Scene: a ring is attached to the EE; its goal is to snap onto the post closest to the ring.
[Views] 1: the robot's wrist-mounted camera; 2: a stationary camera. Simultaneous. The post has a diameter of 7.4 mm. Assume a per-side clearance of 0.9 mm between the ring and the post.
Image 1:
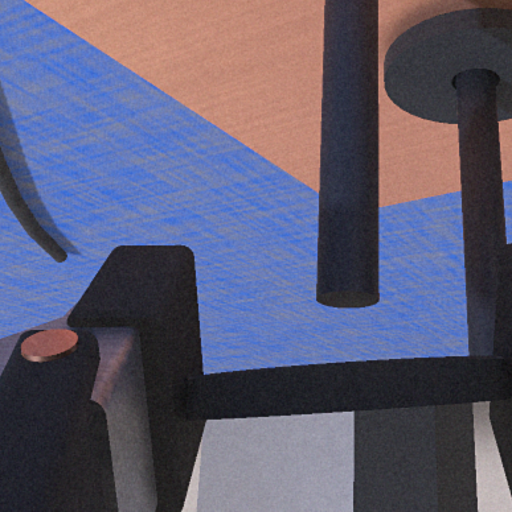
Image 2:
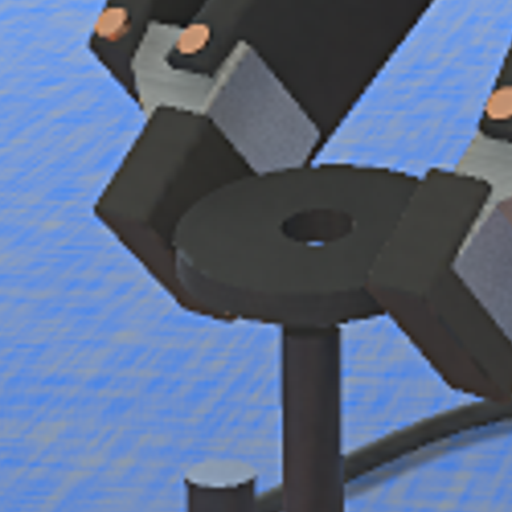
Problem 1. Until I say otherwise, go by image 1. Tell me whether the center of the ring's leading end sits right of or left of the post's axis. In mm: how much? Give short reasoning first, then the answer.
Leading end at (346,368), post at (347,300)
Gap along the axis ≈ 8.4 mm
Pushed straight on, it lands at (347,295)
Its miss has a component of 0.5 px left
Scale that way ≈ 8.62 px/mm
Offset = 0.5 / 8.62 = 0.1 mm
So: left, 0.1 mm
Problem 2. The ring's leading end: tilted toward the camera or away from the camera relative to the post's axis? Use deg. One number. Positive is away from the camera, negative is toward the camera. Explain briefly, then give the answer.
Leading end at (346,368)
10 mm back along its center line: (352,463)
If it were straight, that would be at (345,463)
The difference has a component of 1.3 px away from the camera
At about 0.82 px/mm, that's 1.3 / 0.82 = 1.6 mm
Its rear end leans asin(1.6 / 10) = 9° that way, so its leading end points toward the camera
So: -9
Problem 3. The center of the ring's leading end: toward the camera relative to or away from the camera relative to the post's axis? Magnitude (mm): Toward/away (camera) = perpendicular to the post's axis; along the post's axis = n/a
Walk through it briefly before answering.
Image 1: leading end at (346,368), post at (347,300)
Image 2: leading end at (320,258), post at (310,328)
Let g be the gap along the axis, d the offset away from image 1's camera, and s the offset to the right in image 1
s ≈ -0.1 mm
In image 1 it looks 7.5 mm out along the axis: 0.96 g + 0.27 d = 7.5
In image 2 it looks 1.4 mm across the axis (right is positive): -0.67 d + 0.74 s = 1.4
Solving: g = 8.4 mm, d = -2.2 mm
So: toward, 2.2 mm
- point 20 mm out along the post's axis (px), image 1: (345,480)
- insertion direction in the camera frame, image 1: [0.01, -0.92, 0.39]
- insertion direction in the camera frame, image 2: [0.01, 0.98, 0.19]
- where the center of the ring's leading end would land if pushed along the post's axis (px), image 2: (321,324)
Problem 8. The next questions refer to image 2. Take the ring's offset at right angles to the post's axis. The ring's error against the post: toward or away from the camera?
Away
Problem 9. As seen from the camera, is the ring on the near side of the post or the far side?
far
